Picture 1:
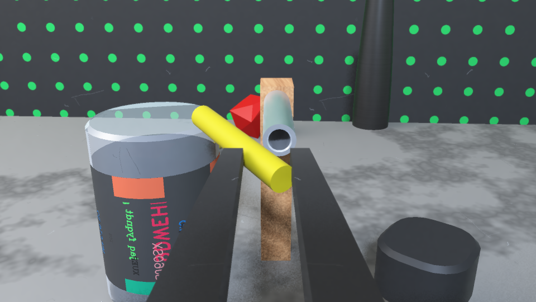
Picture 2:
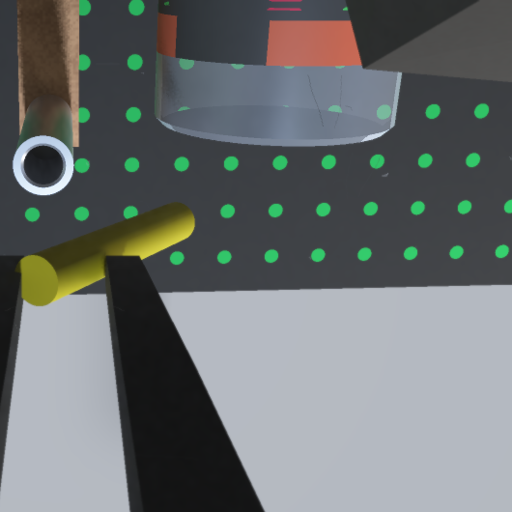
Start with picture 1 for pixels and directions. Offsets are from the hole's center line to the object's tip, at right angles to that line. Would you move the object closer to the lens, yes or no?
No
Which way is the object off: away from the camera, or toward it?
toward
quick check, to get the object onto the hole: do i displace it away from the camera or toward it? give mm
away from the camera, 5.7 mm
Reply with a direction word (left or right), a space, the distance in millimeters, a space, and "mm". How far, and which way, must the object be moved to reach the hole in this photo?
right 30.8 mm
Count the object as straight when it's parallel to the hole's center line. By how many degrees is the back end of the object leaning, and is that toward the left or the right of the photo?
32°, toward the right.
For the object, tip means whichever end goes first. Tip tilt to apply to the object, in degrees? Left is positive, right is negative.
-32°
